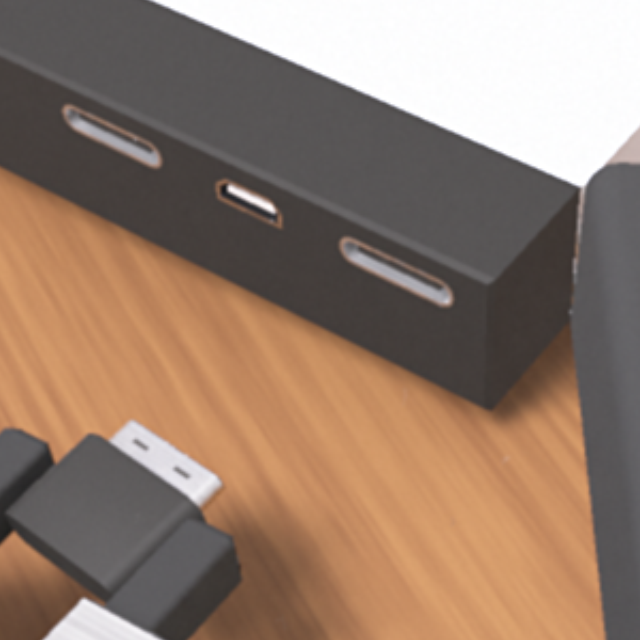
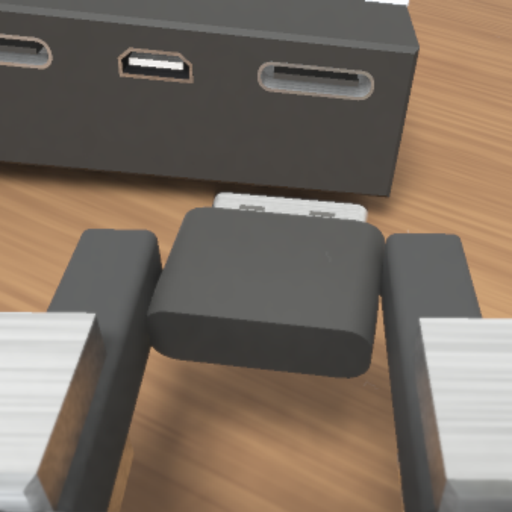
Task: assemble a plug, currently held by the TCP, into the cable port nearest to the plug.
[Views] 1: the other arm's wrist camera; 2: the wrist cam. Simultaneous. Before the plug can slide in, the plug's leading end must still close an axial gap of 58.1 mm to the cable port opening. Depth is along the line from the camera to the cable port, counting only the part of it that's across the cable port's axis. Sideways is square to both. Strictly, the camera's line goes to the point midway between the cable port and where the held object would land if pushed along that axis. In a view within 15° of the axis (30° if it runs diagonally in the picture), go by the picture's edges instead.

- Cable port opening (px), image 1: (395, 271)
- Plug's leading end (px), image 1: (177, 453)
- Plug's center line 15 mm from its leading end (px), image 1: (114, 514)
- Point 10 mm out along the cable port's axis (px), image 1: (364, 304)
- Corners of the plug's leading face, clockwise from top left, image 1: (128, 415), (221, 477), (227, 492), (135, 430)
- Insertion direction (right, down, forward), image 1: [0.58, -0.66, 0.49]
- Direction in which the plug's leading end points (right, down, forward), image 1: [0.66, -0.68, 0.32]
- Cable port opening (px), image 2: (316, 81)
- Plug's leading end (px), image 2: (290, 208)
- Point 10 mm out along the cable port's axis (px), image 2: (316, 100)
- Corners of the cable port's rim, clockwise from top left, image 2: (261, 64), (371, 75), (368, 97), (260, 87)
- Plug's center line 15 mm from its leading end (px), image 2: (273, 279)
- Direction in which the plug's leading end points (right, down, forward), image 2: [0.14, -0.77, 0.62]
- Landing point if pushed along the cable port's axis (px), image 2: (298, 63)
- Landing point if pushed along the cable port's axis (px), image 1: (377, 250)

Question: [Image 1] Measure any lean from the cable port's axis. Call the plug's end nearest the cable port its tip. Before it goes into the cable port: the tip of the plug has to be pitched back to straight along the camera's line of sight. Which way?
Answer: Away from the lens

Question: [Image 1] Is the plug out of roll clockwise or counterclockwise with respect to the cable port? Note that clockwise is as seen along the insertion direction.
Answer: Counterclockwise

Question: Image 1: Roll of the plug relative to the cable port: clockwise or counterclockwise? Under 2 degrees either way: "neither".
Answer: Counterclockwise

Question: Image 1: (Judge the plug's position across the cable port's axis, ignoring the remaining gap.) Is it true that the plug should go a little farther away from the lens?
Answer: Yes

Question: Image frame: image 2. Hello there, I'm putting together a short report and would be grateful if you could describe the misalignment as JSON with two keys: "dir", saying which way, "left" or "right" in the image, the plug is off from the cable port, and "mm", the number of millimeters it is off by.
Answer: {"dir": "left", "mm": 3.8}

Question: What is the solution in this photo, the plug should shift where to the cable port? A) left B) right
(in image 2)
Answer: B
